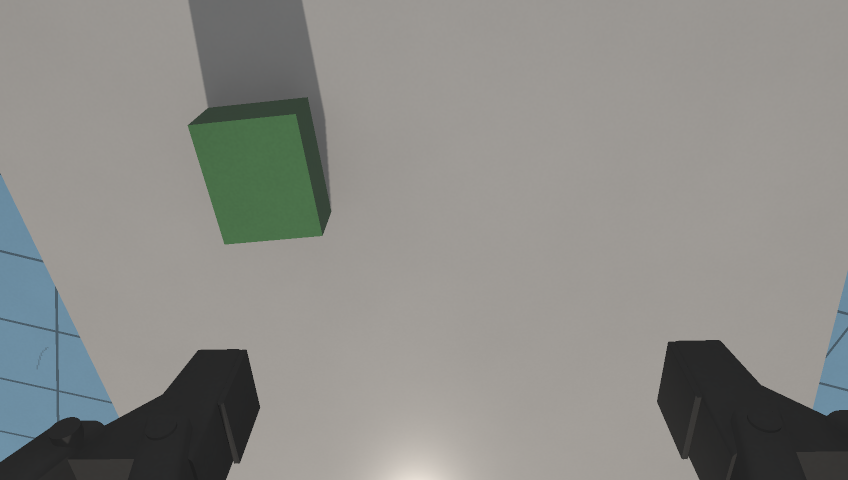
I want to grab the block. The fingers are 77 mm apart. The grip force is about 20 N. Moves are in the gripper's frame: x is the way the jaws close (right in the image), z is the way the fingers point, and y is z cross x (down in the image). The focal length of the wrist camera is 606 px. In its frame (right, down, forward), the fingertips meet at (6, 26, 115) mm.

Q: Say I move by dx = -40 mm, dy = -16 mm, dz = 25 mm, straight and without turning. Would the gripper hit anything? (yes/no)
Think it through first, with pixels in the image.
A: Path of the gripper's tip: (454, 375) to (264, 244)
Height above the table: 54 mm to 30 mm
Nothing is in the way.
Answer: no

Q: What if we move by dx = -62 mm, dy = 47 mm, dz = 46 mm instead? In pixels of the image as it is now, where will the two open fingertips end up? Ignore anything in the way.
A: (120, 399) and (375, 395)

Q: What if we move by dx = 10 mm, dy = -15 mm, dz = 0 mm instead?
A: (295, 315) and (734, 305)

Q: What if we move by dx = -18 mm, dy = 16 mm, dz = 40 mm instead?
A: (240, 321) and (534, 315)

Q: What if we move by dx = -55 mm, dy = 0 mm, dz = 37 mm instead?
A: (78, 280) and (385, 273)

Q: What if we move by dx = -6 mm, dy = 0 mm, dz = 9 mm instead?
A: (239, 349) and (619, 342)

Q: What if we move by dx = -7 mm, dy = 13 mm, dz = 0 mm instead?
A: (231, 427) and (616, 422)
